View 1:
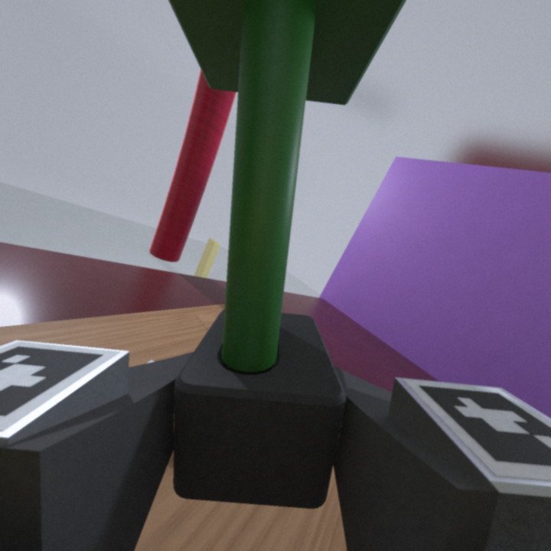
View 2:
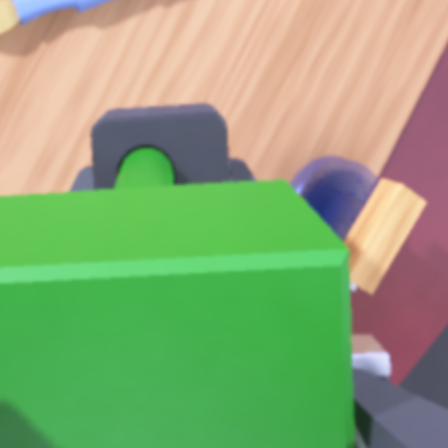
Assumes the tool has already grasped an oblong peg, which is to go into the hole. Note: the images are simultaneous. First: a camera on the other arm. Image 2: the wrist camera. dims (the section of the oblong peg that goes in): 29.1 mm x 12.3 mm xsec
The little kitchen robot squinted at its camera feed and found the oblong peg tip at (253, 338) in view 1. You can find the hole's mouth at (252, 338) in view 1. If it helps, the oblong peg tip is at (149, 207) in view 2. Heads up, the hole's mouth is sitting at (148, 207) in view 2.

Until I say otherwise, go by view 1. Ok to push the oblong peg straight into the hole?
Yes. It's lined up and straight, so push it straight in.
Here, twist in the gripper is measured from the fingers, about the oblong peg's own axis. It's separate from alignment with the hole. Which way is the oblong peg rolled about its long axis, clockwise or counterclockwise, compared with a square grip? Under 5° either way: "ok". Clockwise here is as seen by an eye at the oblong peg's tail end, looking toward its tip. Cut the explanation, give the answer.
Counterclockwise
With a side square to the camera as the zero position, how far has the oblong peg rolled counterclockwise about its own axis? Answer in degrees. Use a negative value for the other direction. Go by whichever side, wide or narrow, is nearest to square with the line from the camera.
-3.2
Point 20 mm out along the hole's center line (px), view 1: (259, 264)
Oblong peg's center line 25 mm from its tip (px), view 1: (261, 243)
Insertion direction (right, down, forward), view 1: [-0.11, 0.97, 0.20]
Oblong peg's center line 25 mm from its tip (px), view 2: (145, 240)
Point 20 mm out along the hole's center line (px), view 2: (146, 232)
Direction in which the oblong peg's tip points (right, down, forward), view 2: [0.03, -0.12, 0.99]
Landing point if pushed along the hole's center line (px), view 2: (149, 207)
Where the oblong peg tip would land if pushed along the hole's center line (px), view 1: (253, 338)
